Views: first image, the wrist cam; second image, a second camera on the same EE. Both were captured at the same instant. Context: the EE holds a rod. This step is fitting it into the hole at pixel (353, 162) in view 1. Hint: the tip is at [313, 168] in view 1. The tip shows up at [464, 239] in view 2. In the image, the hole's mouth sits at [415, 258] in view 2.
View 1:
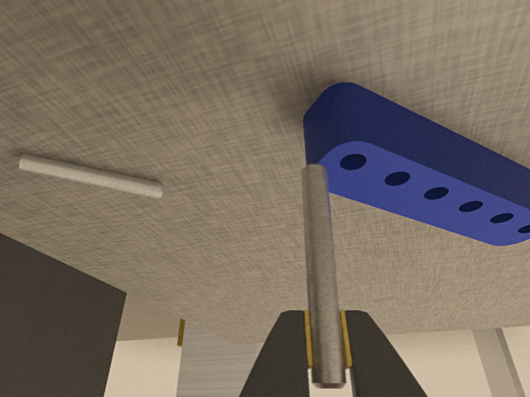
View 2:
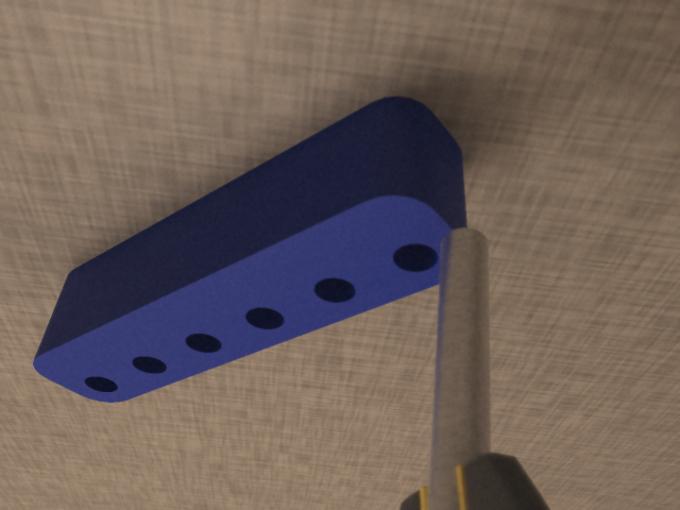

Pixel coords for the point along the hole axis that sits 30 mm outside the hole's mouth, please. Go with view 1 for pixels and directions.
[365, 233]

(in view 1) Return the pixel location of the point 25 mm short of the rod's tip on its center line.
[318, 233]

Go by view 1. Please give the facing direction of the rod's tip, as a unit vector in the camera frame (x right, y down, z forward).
[0.01, -0.88, 0.48]

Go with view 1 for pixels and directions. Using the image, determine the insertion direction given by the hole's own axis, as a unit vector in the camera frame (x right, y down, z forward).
[0.00, -0.84, 0.54]

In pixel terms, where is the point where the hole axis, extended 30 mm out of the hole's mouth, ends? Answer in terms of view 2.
[416, 379]

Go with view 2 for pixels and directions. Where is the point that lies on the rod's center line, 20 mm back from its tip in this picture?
[463, 320]

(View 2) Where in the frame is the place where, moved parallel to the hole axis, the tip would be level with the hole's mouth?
[463, 220]

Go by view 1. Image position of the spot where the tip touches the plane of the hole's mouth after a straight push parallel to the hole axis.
[312, 157]

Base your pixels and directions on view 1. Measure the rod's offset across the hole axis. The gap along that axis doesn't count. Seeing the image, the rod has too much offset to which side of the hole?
The left

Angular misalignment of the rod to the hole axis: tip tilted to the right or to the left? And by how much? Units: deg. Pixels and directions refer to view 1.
right, 1°

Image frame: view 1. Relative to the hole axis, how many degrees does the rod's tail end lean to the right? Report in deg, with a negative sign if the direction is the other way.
-1

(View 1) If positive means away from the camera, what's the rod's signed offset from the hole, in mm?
-6 mm

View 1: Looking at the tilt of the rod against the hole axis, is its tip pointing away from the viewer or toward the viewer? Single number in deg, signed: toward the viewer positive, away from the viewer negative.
4

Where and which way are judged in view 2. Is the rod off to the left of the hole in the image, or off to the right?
It's off to the right.
